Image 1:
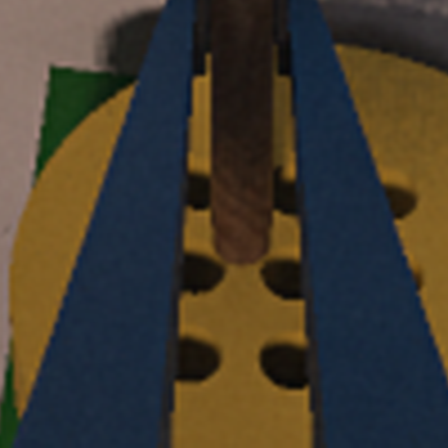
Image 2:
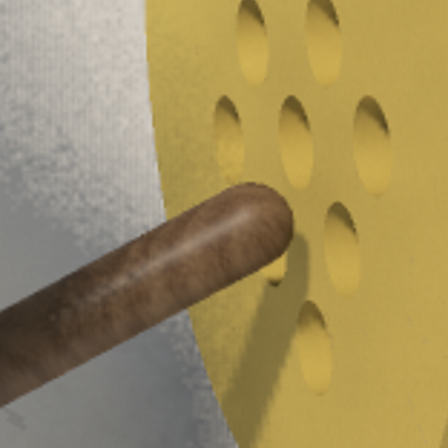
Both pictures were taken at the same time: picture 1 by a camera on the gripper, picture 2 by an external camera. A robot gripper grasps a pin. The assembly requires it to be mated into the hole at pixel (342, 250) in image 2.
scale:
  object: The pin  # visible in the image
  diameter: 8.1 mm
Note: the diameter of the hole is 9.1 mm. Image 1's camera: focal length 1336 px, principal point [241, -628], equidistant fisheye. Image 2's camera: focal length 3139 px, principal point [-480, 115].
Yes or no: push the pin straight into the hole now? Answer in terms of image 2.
No. Swing the pin's back end 22° up in the image and 17° closer to the camera, pivoting on its tip. Move the pin 4.7 mm down in the image and 4.3 mm closer to the camera. Then push it straight in.

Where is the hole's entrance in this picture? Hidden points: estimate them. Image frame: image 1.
[193, 266]

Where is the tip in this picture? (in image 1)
[241, 259]

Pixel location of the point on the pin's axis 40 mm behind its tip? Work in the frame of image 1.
[241, 14]

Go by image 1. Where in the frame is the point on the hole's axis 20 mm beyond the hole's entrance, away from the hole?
[206, 205]

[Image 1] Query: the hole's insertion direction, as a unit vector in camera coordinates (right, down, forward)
[-0.11, 0.88, 0.46]

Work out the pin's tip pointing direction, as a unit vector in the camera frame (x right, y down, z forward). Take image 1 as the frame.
[0.00, 1.00, 0.00]

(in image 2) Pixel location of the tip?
[288, 205]

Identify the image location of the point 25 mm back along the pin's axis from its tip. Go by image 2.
[51, 332]

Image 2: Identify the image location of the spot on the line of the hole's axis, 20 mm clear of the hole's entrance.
[131, 272]

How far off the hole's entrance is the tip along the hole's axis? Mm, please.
3.1 mm

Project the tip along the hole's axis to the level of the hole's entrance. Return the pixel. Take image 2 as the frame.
[319, 201]

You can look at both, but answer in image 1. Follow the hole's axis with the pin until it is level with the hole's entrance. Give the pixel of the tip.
[239, 268]

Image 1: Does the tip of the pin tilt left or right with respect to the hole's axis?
right

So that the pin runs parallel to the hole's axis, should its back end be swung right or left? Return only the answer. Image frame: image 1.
right

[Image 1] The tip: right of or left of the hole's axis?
right

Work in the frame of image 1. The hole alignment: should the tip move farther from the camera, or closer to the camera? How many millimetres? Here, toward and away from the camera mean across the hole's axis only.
closer, 1.3 mm

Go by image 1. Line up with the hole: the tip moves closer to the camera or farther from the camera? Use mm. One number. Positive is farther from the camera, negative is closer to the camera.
-1.3
